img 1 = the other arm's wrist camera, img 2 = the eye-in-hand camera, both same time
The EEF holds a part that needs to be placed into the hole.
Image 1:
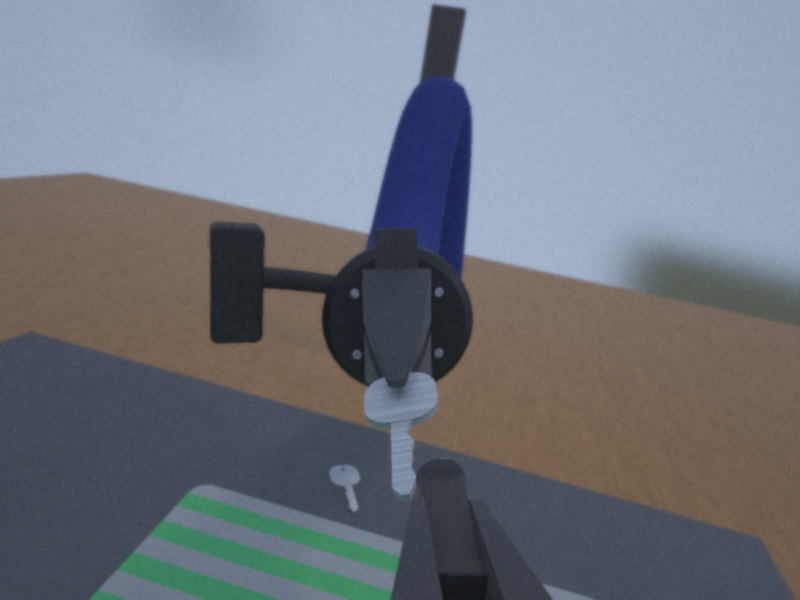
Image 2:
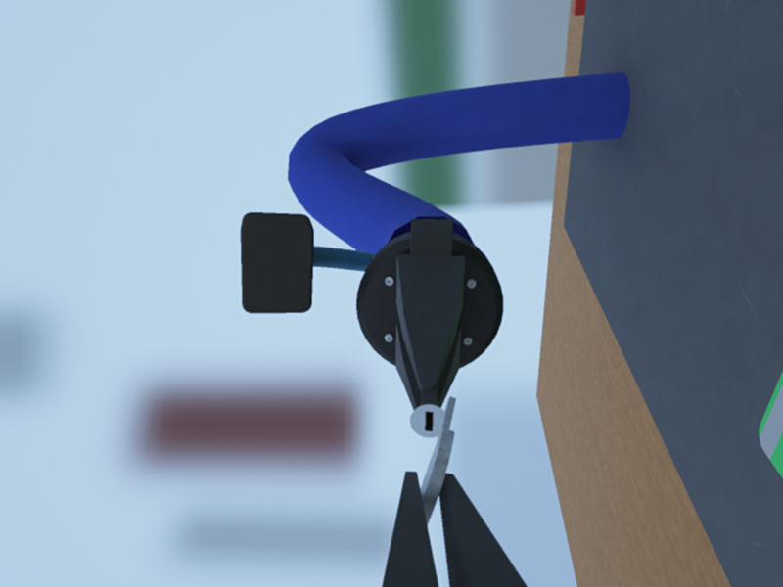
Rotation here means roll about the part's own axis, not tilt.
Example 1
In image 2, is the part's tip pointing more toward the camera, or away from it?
Away
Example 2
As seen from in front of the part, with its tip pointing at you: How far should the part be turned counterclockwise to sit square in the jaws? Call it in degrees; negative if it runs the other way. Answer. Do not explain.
-10
